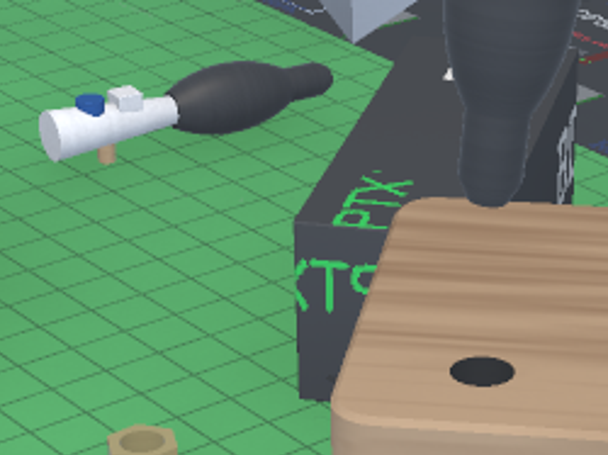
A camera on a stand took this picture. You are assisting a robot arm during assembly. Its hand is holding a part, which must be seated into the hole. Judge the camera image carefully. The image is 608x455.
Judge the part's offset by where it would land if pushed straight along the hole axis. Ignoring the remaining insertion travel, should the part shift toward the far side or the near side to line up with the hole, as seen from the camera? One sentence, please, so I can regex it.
It should shift toward the far side.

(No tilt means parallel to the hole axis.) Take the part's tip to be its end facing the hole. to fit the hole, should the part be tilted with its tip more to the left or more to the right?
right
